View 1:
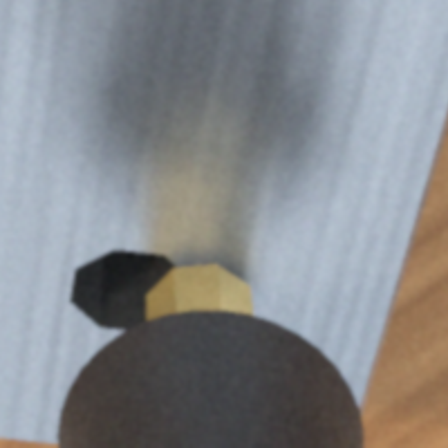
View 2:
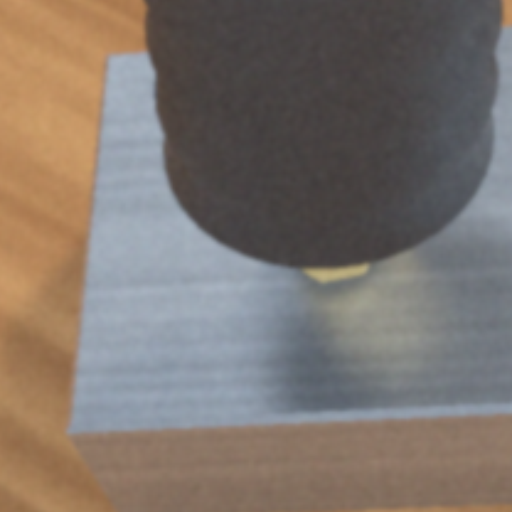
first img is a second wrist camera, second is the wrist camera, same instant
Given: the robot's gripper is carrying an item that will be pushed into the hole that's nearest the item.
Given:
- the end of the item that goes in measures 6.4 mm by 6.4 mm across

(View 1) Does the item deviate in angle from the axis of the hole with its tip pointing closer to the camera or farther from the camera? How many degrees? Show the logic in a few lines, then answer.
If it were straight, the item would be seen about 49° from end-on
It's seen about 40° from end-on
Its rear end leans 49 - 40 = 9° closer to the camera, so its tip points farther from the camera
So: 9° farther

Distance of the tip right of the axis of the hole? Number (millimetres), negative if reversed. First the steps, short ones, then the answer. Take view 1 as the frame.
Tip at (200, 304), hole at (131, 291)
Gap along the axis ≈ 0.9 mm
Pushed straight in, it lands at (199, 293)
Its miss has a component of 68.6 px right
Scale that way ≈ 16.09 px/mm
Offset = 68.6 / 16.09 = 4.3 mm
So: 4.3

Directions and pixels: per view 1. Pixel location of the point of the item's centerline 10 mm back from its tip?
(208, 416)

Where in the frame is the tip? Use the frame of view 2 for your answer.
(332, 236)

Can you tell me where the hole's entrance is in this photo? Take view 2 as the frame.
(329, 186)

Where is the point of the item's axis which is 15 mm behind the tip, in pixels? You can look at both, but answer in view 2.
(327, 116)

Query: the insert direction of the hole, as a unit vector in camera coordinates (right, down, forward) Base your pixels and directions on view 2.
[0.18, 0.55, 0.82]

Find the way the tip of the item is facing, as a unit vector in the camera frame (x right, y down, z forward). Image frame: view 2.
[0.02, 0.54, 0.84]

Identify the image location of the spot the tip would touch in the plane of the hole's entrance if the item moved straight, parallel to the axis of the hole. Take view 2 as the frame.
(335, 243)
